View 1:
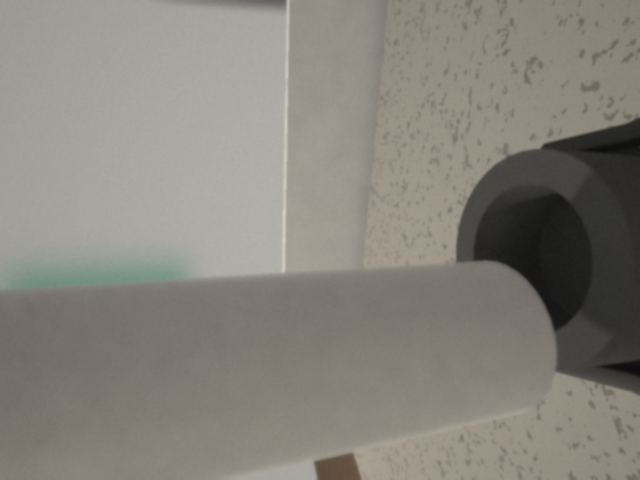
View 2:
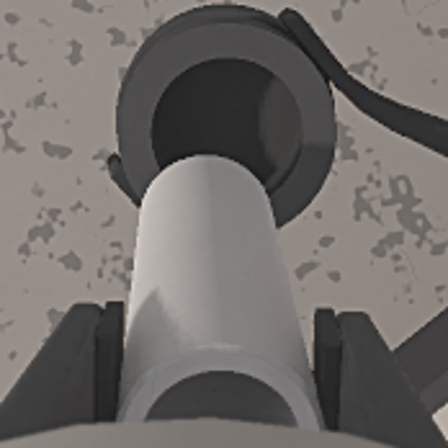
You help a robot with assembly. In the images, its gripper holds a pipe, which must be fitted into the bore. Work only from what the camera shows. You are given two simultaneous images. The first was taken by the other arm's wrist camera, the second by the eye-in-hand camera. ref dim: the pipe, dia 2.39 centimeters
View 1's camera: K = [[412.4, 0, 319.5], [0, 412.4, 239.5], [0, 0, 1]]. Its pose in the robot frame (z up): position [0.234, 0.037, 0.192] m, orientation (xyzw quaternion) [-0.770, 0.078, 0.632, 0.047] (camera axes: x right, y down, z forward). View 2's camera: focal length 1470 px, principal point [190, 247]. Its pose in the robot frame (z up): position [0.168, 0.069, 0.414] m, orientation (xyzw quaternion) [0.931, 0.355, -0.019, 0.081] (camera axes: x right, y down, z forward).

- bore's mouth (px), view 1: [522, 258]
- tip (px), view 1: [491, 334]
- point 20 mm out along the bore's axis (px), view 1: [432, 261]
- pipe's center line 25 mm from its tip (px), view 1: [350, 354]
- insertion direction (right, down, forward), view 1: [0.95, -0.01, 0.31]
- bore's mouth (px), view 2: [227, 134]
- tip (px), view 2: [205, 220]
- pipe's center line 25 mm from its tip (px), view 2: [208, 257]
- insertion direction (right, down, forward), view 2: [0.01, -0.21, 0.98]
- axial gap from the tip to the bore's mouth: 14.5 mm
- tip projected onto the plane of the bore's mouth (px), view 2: [205, 205]
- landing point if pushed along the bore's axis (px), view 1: [560, 328]

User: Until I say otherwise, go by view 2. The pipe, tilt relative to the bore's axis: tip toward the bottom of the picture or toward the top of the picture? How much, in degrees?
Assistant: 2.7° up

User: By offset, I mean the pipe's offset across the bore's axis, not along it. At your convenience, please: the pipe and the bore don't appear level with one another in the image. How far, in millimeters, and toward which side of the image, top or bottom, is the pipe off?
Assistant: Toward the bottom, 13.6 mm

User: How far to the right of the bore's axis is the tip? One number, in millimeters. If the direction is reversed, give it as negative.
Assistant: -4.0

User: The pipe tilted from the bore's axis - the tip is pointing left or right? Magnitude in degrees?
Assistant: 0.8° left

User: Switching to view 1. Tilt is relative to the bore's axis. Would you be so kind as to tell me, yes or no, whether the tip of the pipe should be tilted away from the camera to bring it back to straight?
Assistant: No

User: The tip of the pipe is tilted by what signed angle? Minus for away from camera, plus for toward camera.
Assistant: -2.4°

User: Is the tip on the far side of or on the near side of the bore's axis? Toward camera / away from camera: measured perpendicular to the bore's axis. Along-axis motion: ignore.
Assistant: near side

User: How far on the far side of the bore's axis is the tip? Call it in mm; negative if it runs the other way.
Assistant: -6.2
